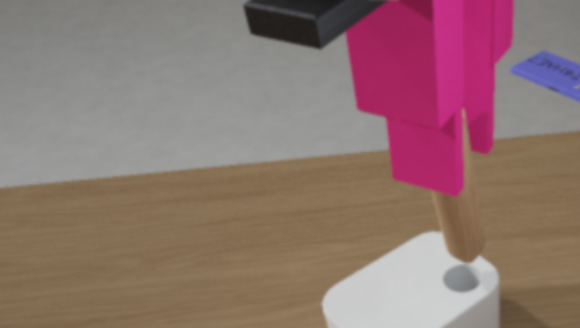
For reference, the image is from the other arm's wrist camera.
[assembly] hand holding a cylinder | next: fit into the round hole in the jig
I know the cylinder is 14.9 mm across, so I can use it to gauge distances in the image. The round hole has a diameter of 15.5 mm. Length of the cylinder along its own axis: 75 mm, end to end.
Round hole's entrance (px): (462, 278)
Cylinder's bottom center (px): (468, 255)
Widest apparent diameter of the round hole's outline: 39 px
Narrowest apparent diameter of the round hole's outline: 28 px
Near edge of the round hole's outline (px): (463, 292)
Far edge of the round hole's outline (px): (461, 264)
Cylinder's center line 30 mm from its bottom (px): (458, 209)
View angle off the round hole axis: 44 degrees
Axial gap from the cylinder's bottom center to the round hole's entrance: 10 mm
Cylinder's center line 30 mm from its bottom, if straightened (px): (464, 194)
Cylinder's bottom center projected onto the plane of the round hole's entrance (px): (469, 273)
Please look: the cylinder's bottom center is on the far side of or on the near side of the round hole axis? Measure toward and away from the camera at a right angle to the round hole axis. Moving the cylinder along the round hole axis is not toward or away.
Far side
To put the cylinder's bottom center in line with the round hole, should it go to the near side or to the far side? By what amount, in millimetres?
Near side, 2 mm
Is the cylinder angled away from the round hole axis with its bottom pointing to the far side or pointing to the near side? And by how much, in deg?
Far side, 14 degrees
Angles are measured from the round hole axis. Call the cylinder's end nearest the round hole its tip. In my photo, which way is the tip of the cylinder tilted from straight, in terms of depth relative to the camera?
Away from the camera
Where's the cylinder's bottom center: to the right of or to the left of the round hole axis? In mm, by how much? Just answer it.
Right, 3 mm
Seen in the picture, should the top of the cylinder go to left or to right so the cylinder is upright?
right
